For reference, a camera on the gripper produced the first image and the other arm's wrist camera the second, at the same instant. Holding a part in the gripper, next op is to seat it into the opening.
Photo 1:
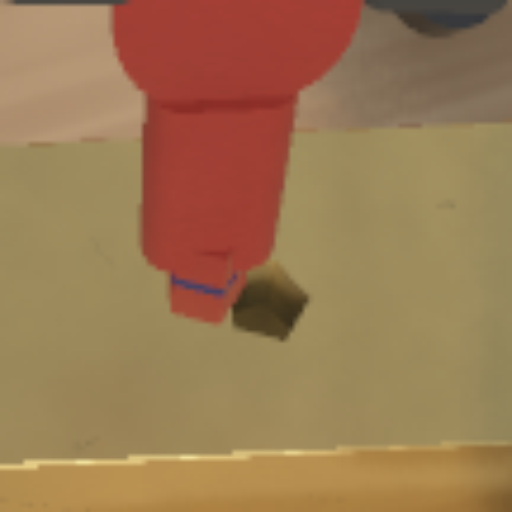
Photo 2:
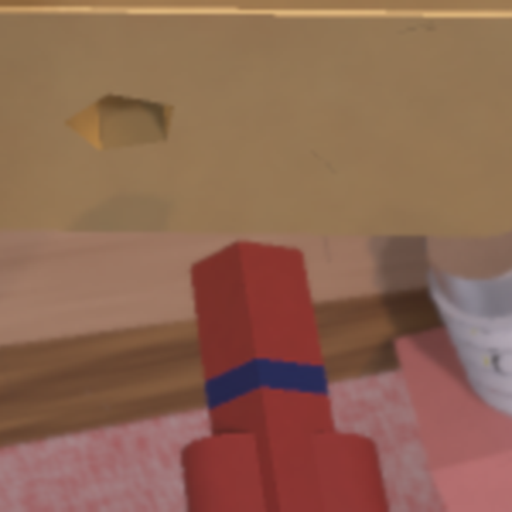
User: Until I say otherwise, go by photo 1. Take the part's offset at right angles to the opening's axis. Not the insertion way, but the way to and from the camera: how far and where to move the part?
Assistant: 3 mm farther from the camera
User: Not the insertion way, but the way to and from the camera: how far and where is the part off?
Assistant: 3 mm too close to the camera
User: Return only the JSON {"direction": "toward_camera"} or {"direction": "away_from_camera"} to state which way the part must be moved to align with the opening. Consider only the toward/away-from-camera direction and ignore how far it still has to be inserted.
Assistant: {"direction": "away_from_camera"}
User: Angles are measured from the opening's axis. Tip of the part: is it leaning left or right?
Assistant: Right.
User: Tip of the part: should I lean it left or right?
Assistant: Left.
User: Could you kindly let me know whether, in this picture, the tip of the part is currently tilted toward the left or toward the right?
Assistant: The tip is tilted toward the right.
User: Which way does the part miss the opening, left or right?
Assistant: left
